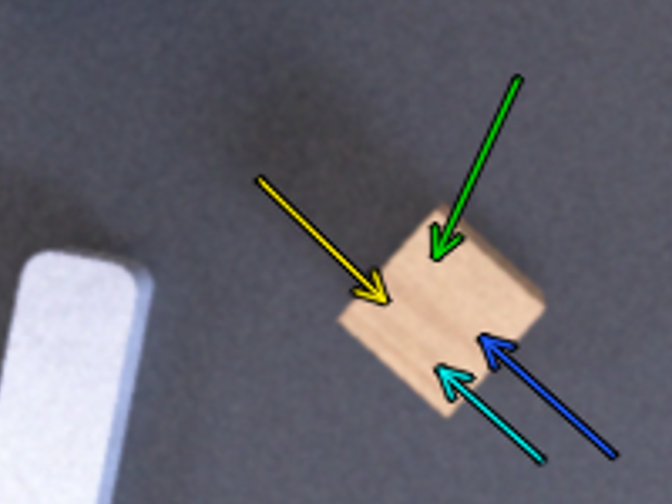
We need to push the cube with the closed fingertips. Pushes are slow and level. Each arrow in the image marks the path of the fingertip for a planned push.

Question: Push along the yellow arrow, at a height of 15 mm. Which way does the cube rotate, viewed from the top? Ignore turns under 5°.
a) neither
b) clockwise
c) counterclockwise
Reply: c
